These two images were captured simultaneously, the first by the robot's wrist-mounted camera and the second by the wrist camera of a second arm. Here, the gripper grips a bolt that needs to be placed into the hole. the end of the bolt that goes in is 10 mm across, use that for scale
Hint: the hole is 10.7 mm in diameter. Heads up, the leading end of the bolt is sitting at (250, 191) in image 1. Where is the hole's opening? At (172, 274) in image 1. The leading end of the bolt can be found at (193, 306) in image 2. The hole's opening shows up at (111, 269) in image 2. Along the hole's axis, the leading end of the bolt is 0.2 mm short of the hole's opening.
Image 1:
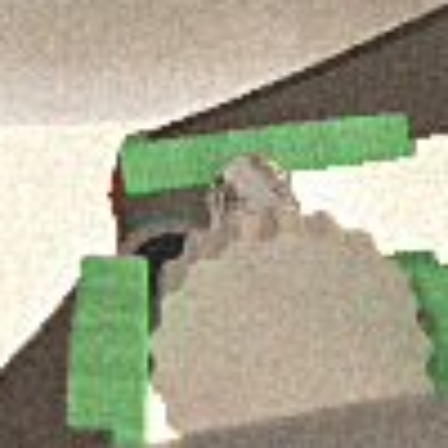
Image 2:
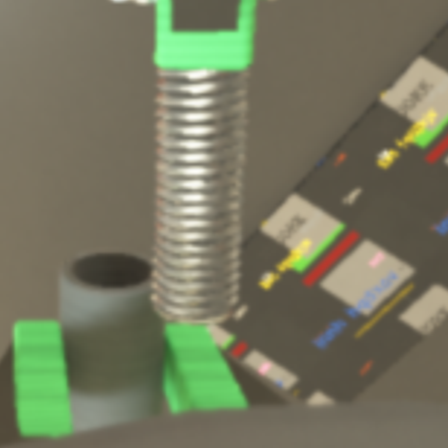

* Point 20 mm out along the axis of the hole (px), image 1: (175, 345)
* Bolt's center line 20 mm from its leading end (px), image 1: (263, 252)
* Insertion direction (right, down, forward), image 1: [0.16, -0.22, 0.96]
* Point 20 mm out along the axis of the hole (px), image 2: (111, 128)
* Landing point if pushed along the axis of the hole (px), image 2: (193, 308)
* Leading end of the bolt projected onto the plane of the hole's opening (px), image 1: (250, 190)

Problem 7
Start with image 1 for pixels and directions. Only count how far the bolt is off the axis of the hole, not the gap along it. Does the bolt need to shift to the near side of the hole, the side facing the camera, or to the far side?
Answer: far

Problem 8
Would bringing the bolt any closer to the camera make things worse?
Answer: Yes

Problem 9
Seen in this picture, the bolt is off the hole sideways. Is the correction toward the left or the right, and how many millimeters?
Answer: Toward the left, 10.0 mm

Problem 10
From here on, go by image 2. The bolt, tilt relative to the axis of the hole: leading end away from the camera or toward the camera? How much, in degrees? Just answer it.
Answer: 0°
